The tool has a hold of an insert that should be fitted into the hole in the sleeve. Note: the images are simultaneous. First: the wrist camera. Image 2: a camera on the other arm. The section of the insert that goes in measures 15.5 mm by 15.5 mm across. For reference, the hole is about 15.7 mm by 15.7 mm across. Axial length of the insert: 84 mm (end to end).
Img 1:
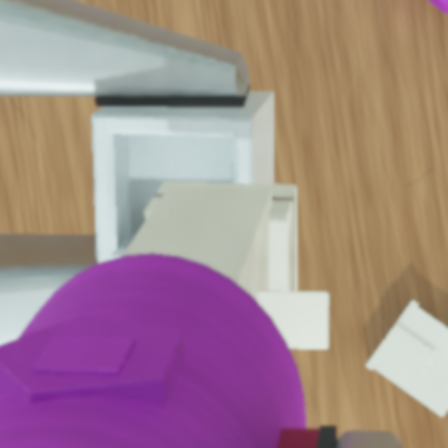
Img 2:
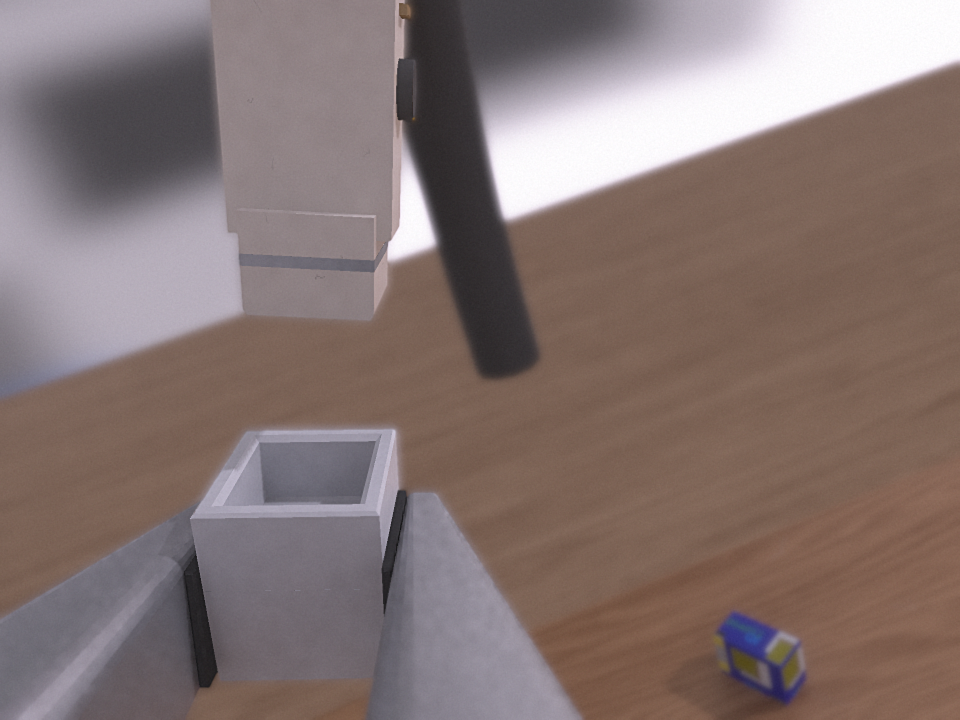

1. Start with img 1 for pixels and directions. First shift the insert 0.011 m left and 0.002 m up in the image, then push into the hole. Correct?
No. Swing the insert's back end 3 degrees up in the image, pivoting on its tip. Then make that move, and push it straight in.
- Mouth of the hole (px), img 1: (173, 194)
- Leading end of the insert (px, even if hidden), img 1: (232, 243)
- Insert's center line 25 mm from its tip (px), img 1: (199, 320)
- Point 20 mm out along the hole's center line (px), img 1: (139, 232)
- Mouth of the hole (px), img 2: (304, 466)
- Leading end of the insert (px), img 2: (321, 301)
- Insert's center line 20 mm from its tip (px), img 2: (317, 139)
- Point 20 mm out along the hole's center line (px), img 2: (288, 312)
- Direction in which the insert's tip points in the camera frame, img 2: [-0.06, 0.94, 0.34]
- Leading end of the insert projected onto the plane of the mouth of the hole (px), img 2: (332, 427)
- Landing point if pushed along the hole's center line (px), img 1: (253, 207)
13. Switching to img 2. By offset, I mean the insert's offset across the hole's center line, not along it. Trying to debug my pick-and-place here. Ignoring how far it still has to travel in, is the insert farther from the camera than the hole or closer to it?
Farther
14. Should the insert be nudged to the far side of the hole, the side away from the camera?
No
